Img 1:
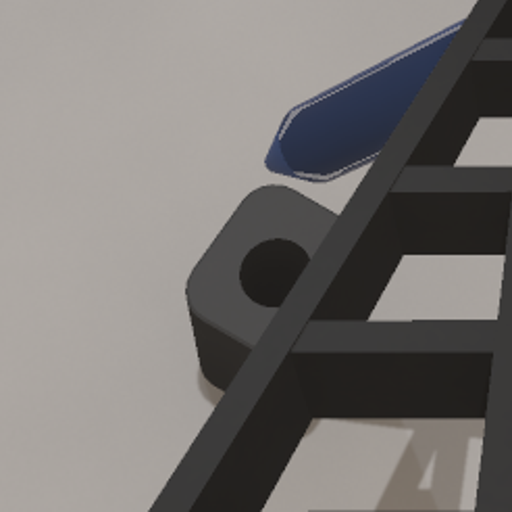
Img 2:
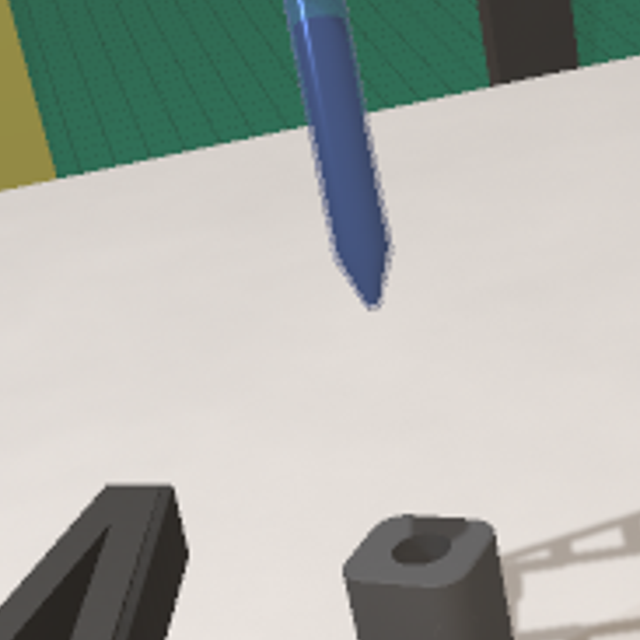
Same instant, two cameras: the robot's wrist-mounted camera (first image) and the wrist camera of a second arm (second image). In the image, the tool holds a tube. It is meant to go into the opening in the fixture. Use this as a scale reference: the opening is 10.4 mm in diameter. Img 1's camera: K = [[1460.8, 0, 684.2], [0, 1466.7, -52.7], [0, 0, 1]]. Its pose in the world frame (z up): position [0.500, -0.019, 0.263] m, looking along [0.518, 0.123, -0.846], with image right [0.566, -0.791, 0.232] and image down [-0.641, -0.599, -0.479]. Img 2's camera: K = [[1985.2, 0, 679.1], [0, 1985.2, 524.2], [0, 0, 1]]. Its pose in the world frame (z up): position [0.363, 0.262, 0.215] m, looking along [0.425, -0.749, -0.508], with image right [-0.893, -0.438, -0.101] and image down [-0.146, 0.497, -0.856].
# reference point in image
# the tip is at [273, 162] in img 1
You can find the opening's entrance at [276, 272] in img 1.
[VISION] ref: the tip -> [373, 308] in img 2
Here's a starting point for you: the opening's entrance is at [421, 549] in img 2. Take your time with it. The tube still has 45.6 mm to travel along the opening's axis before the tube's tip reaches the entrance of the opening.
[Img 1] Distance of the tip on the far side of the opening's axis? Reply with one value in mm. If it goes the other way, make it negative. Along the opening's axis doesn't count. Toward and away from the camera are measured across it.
0.1

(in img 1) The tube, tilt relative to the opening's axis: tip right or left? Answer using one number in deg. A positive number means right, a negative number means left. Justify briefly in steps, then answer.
Tip at [273, 162]
20 mm back along its center line: [371, 115]
If it were straight, that would be at [272, 98]
The difference has a component of 99.3 px right
At about 9.17 px/mm, that's 99.3 / 9.17 = 10.8 mm
Its tail end leans asin(10.8 / 20) = 33° that way, so its tip points left
Answer: -33
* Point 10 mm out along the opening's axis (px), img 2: [411, 499]
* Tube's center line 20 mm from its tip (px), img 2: [350, 187]
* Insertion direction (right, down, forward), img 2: [0.10, 0.86, 0.51]
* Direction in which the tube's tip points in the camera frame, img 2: [0.19, 0.98, -0.04]
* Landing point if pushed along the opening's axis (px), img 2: [421, 549]
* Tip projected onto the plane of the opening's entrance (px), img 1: [275, 272]
